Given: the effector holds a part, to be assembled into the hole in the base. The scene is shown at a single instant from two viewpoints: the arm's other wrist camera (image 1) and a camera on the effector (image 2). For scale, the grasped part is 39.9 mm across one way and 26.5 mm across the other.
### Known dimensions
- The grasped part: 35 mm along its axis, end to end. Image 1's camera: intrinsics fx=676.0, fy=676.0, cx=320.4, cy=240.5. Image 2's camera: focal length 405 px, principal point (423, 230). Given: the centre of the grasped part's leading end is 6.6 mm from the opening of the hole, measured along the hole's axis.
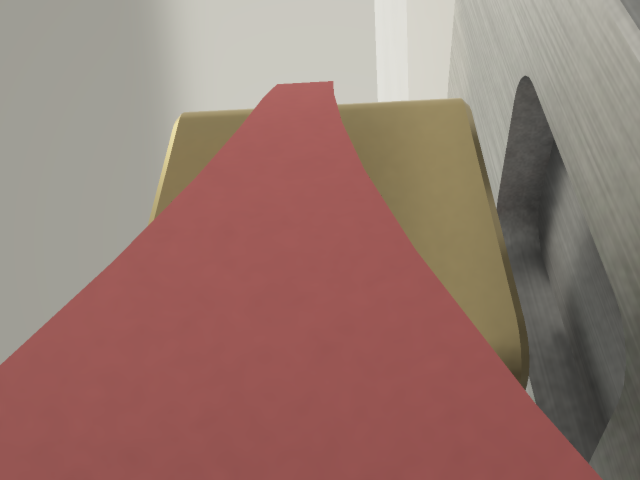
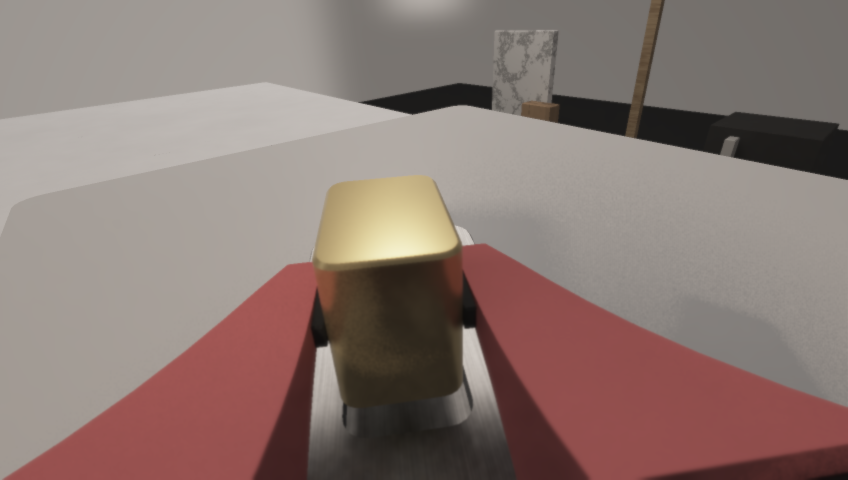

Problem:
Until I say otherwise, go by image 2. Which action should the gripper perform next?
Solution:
It's lined up and straight, so push it straight in.
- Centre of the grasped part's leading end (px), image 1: (481, 279)
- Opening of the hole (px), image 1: (541, 272)
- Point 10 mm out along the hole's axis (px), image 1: (451, 276)
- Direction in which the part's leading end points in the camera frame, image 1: [1.00, -0.04, -0.05]
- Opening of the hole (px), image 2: (402, 356)
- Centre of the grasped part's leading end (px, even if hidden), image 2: (397, 337)
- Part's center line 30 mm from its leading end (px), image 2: (386, 231)
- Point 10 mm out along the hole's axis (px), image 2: (399, 327)
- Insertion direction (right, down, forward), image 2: [0.05, 0.88, 0.47]
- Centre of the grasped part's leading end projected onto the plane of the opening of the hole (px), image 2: (399, 357)
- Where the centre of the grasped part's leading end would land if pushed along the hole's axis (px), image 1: (540, 277)
